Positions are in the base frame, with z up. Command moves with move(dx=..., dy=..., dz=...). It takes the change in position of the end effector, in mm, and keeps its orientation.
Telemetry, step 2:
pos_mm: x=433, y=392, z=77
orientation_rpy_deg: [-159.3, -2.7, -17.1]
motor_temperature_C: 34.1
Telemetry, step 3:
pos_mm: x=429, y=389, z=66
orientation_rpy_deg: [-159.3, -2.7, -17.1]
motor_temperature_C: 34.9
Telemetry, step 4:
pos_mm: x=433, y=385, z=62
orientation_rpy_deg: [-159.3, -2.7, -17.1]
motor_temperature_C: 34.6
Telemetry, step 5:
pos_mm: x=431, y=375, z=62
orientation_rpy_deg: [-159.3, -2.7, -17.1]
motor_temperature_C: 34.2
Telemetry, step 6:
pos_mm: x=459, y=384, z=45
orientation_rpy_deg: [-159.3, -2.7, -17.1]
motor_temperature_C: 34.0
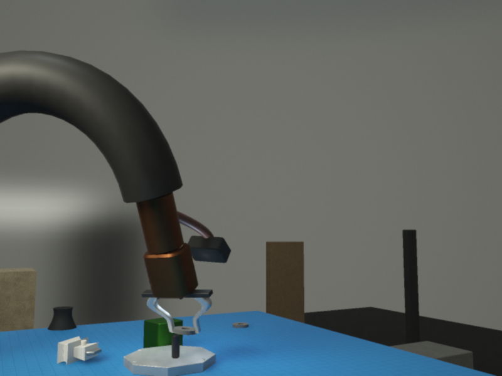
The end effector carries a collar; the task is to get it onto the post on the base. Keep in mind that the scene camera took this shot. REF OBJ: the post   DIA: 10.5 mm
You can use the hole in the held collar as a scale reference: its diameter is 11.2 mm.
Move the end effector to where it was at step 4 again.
move(dx=-26, dy=1, dz=17)
